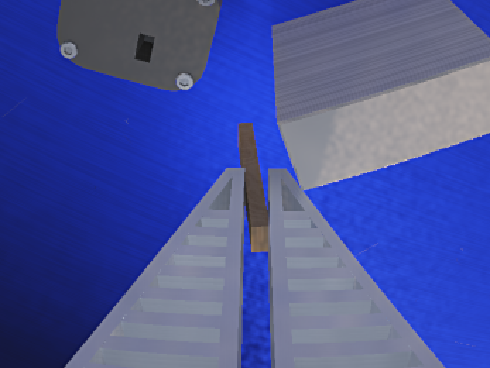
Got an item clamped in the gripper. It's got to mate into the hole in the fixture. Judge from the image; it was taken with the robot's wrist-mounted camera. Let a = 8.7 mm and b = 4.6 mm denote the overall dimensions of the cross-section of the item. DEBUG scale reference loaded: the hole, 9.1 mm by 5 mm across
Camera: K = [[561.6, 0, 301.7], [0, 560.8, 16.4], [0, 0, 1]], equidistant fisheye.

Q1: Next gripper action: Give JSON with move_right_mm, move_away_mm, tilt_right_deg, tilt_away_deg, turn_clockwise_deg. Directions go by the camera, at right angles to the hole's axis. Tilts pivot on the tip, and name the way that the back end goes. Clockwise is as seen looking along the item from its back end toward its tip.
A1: {"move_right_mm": -38.3, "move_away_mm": -17.9, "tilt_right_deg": -5, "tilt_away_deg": 0, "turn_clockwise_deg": 14}

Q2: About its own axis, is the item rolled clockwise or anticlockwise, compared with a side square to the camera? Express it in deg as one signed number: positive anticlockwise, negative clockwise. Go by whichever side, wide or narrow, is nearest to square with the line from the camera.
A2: -7

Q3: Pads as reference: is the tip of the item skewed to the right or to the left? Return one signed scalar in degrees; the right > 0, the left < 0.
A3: -6

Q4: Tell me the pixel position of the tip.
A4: (245, 134)

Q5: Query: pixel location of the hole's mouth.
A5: (144, 48)

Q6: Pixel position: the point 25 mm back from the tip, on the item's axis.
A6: (251, 179)

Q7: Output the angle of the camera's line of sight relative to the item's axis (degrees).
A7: 32

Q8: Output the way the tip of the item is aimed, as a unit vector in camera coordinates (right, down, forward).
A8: [-0.16, -0.34, 0.93]

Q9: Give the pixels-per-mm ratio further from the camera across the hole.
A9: 2.8

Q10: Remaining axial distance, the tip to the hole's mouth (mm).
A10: 7 mm

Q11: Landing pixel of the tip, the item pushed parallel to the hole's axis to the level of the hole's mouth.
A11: (245, 123)

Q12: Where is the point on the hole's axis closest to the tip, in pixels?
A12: (139, 57)
